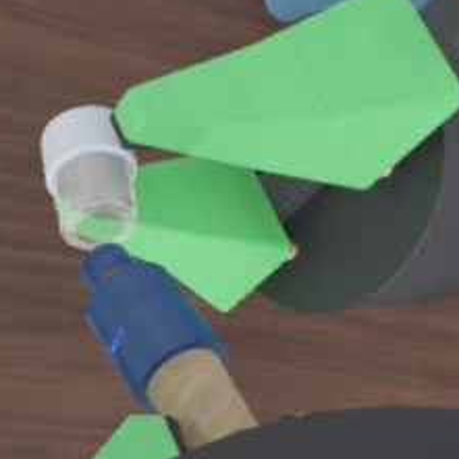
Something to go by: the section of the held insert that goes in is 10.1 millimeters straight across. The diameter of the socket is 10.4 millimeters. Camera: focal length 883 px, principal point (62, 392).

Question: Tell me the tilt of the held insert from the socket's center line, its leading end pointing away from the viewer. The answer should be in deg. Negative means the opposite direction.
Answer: 11
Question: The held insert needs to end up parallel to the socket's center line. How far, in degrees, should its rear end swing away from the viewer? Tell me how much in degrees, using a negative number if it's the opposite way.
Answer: 11
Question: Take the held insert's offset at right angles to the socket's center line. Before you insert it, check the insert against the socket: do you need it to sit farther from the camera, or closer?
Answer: Farther
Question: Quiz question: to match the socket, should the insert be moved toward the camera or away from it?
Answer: Away from it
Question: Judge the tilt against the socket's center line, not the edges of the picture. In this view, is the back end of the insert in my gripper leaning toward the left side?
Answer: No
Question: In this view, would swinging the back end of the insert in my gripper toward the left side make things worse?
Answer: No
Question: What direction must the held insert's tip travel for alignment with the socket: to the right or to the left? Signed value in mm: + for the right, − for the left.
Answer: 0.4
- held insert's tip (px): (103, 262)
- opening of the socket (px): (100, 227)
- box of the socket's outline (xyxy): [74, 211, 125, 243]
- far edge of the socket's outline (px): (102, 242)
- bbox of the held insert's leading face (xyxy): [81, 241, 126, 281]
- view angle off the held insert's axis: 48°
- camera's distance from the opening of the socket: 18.0 cm
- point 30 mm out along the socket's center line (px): (122, 359)
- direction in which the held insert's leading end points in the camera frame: [-0.39, -0.70, 0.59]
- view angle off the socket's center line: 54°
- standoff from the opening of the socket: 9.1 mm
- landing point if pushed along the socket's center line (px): (97, 224)
